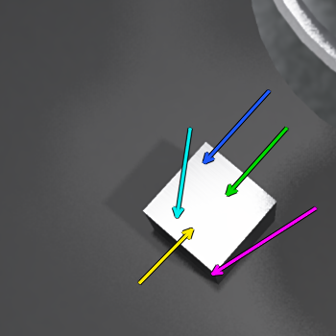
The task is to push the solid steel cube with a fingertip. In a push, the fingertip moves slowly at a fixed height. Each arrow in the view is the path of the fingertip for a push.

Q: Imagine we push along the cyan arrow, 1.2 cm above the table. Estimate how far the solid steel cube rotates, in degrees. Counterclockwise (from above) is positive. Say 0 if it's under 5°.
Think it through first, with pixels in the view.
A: The push goes from (190, 128) to (177, 216).
In the view, it goes mostly down.
The center of mass is at (212, 215). Projected to the push's height, it's at (213, 219).
The push's line passes left of the center of mass.
Pushing down, left of the center of mass, turns it counterclockwise.
Answer: 20
